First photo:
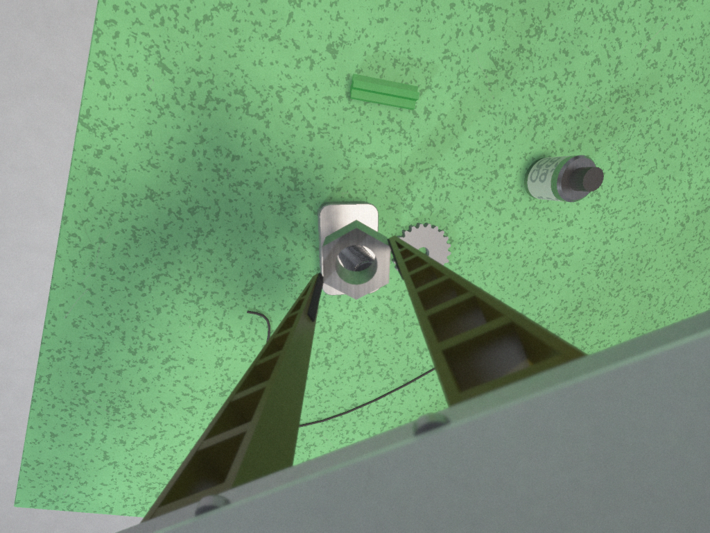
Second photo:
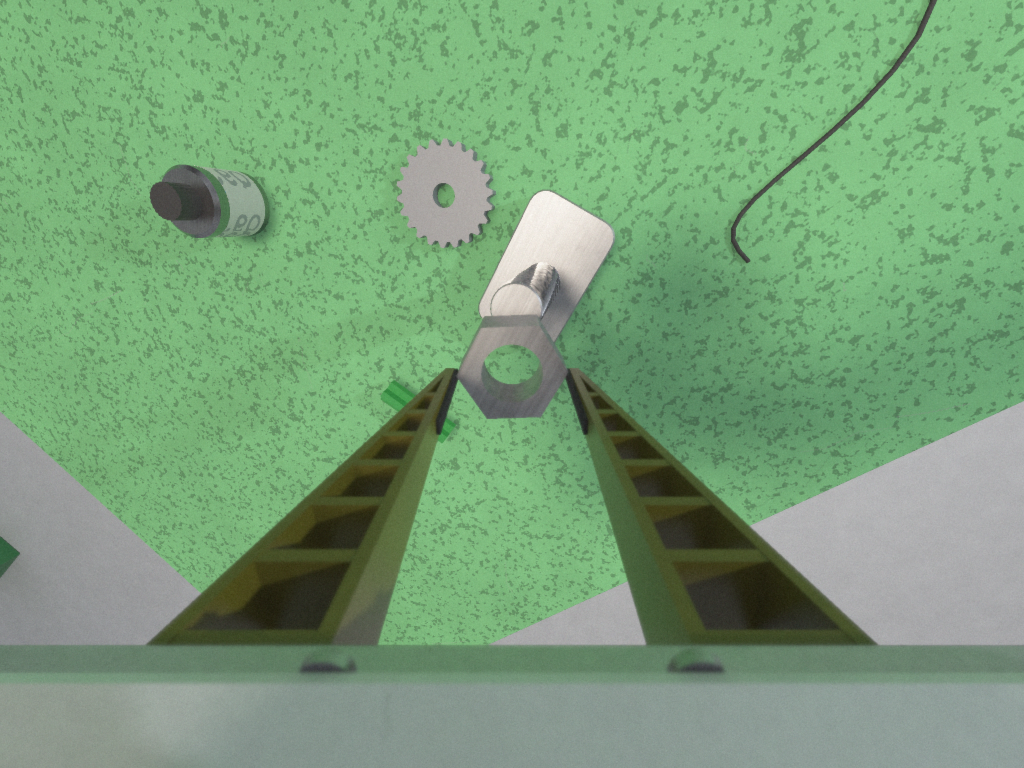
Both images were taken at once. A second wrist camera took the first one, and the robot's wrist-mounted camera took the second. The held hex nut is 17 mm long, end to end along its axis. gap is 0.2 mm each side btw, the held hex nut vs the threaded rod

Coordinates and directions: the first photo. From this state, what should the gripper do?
Swing the held hex nut's tail end 10 deg right and 5 deg up in the image, pivoting on its leading end. Shift the held hex nut 7.5 mm right and 15.5 mm down in the image. Then slide it straight on.
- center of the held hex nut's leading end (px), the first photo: x=356, y=253
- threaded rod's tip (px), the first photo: x=368, y=278
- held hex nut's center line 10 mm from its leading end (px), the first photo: x=356, y=260
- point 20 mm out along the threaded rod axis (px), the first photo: x=376, y=291
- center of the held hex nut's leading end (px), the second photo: x=512, y=358
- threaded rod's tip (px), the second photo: x=515, y=309
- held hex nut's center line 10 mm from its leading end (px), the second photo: x=512, y=367
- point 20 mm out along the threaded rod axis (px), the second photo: x=504, y=322
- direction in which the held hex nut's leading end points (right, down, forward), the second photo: [0.00, -0.37, 0.93]
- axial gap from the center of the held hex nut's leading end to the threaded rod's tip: 3.6 mm
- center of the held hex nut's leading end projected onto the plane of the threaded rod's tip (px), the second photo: x=513, y=355
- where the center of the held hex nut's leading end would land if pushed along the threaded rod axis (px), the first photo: x=355, y=252
